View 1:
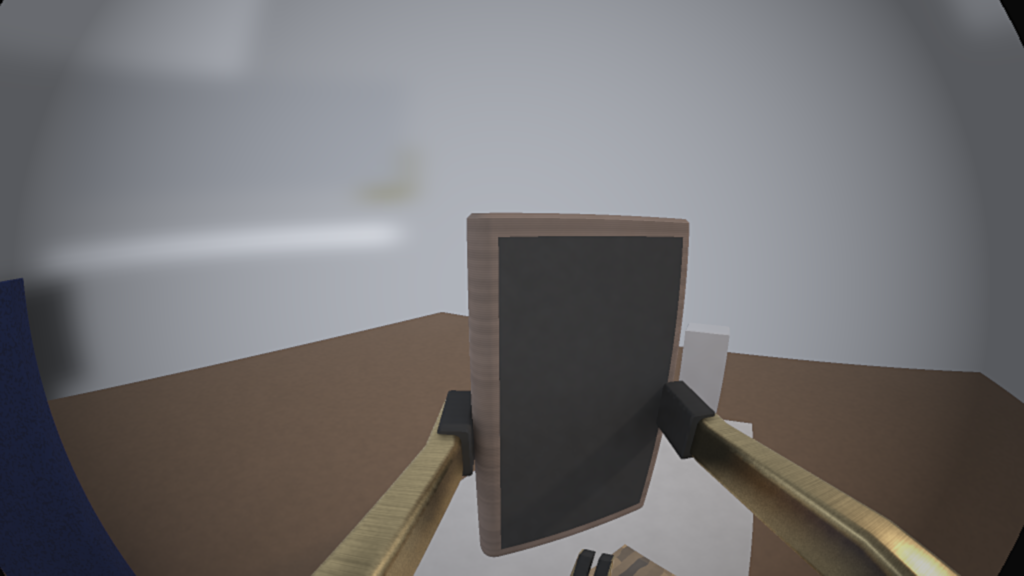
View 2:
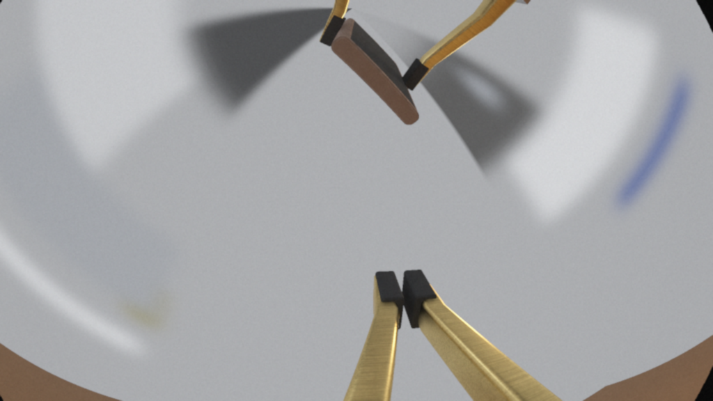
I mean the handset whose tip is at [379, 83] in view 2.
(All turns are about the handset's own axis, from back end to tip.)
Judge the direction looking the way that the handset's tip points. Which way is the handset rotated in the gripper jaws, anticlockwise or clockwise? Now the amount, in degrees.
Anticlockwise, 17.8 degrees
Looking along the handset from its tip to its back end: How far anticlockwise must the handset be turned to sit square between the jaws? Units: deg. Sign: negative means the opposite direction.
+17.8
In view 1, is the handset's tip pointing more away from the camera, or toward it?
Away
